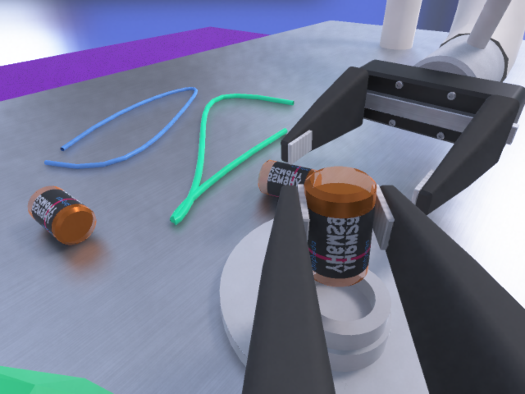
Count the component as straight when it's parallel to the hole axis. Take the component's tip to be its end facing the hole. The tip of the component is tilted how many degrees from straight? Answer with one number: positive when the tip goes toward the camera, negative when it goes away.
+1.7°

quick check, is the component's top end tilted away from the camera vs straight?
yes

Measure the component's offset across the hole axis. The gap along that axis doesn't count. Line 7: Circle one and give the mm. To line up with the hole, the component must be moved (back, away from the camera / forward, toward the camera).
Back, away from the camera, 2 mm

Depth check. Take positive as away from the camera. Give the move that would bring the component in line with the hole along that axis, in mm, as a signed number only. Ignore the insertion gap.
+2

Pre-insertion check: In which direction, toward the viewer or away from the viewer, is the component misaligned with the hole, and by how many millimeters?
Toward the viewer, 2 mm

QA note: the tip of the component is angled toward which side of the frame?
Right

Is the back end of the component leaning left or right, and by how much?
Left, 3.9°

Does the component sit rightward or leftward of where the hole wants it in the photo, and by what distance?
Leftward, 3 mm

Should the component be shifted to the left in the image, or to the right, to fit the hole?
It should be shifted to the right.
